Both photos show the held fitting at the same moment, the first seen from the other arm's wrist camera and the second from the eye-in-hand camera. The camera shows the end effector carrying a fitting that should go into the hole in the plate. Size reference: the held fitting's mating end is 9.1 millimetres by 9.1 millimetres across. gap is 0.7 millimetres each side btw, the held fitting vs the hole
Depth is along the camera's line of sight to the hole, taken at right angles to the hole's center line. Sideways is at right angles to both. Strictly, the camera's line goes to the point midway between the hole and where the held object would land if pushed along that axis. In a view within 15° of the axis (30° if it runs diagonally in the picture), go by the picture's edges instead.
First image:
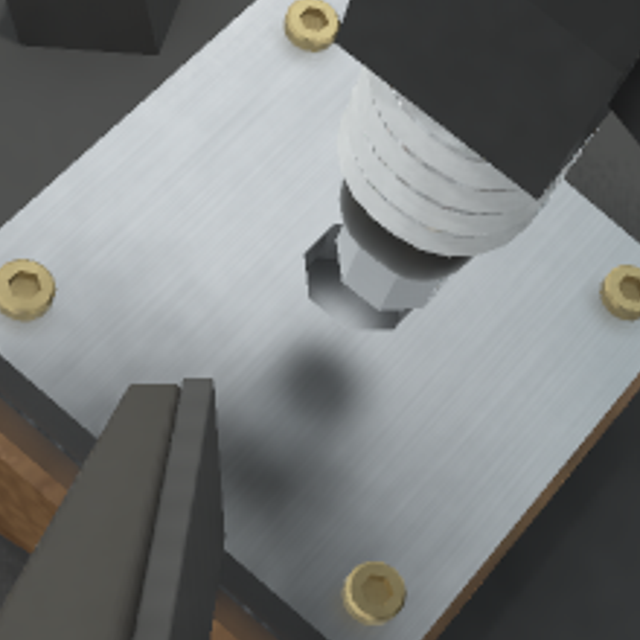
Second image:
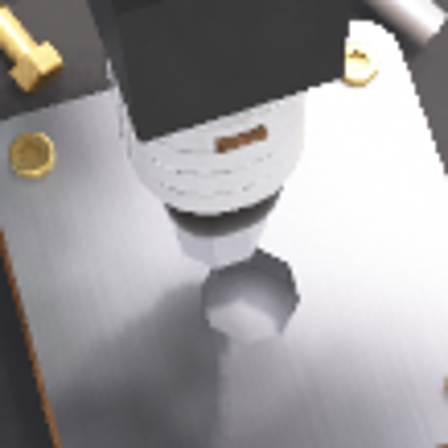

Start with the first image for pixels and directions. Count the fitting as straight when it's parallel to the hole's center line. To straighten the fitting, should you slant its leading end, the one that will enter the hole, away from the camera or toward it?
toward
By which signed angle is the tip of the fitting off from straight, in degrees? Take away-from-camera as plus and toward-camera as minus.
+5°
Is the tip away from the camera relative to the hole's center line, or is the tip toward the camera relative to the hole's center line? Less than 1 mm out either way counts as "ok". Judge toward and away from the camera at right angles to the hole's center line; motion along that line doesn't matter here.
toward
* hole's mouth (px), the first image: [363, 276]
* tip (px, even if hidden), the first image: [391, 260]
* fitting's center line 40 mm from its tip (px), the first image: [518, 22]
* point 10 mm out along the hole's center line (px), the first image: [392, 226]
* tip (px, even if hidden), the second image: [218, 226]
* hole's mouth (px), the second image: [250, 294]
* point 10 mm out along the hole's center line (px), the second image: [251, 267]
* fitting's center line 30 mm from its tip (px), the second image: [208, 75]
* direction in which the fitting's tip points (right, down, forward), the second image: [0.01, 0.34, 0.94]
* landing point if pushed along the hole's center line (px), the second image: [219, 264]
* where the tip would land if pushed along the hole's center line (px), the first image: [353, 323]
